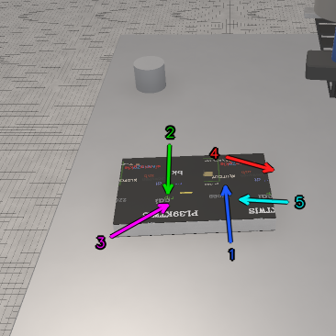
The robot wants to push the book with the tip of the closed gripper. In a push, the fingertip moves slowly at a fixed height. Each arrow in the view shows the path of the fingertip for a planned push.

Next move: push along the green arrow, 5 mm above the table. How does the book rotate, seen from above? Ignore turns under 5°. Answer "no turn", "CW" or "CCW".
CCW
